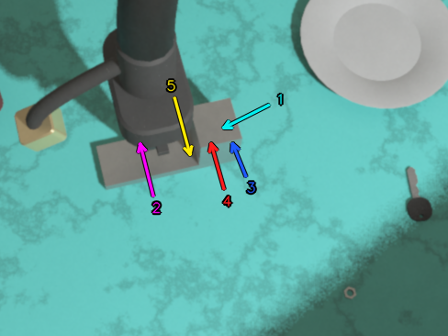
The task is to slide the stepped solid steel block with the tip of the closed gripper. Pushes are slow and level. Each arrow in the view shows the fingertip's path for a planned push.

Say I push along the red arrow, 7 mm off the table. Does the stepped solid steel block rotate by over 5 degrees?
Yes.
